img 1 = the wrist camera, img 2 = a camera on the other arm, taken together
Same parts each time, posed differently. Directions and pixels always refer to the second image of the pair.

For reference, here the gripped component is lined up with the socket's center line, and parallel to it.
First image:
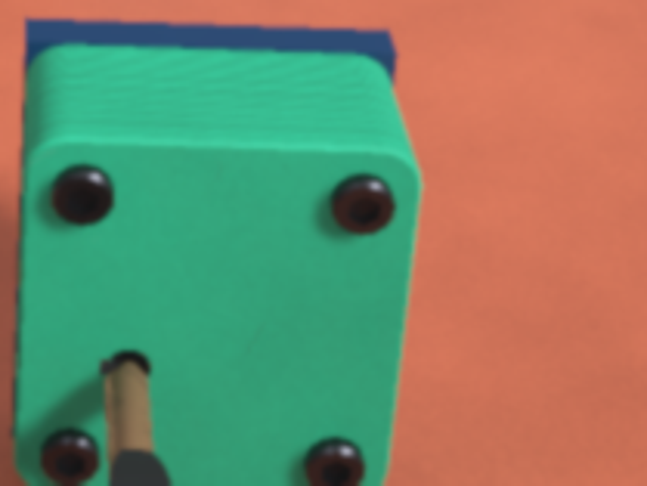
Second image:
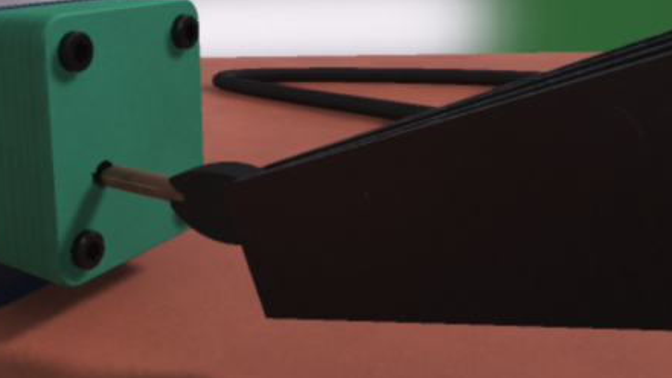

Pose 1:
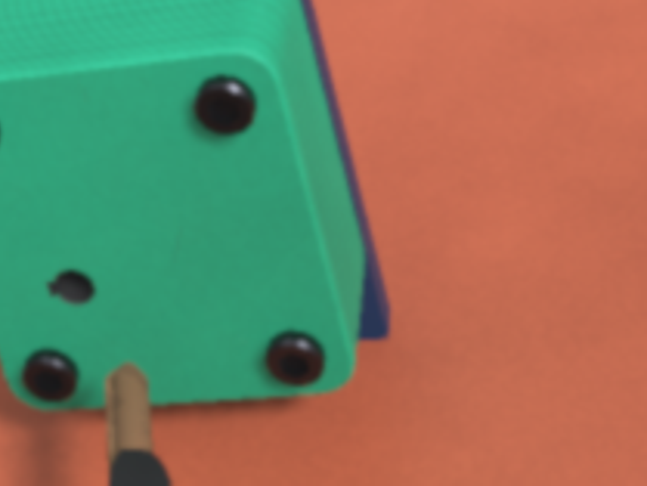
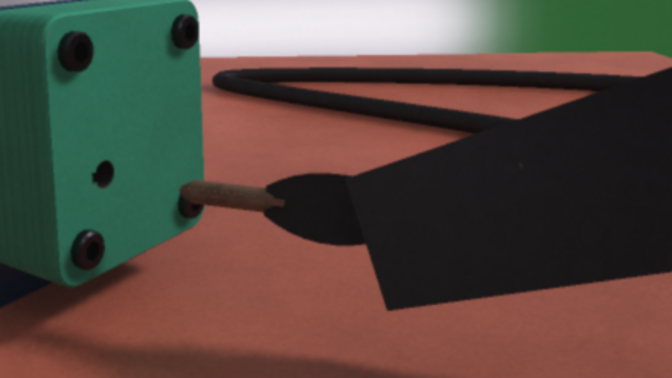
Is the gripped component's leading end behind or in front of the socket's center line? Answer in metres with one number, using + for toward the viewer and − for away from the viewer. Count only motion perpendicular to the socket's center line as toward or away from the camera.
-0.007
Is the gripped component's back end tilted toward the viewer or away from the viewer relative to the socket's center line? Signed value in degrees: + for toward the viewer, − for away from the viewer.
-11.4
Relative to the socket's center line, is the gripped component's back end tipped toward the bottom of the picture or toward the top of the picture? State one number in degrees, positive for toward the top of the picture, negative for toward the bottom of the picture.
4.9
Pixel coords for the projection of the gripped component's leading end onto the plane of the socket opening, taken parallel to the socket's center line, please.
(134, 179)
